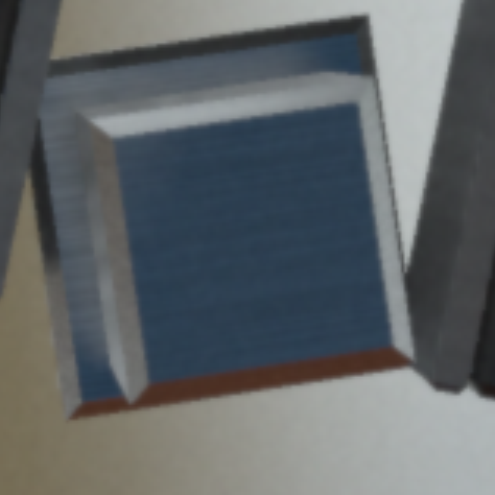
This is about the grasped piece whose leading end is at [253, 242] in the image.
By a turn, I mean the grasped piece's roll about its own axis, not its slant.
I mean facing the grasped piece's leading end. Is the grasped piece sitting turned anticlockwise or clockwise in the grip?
anticlockwise
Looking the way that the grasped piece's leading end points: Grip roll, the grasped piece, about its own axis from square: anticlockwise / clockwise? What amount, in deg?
clockwise, 20°
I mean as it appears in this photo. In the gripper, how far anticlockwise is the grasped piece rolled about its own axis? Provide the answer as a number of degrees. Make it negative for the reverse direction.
20
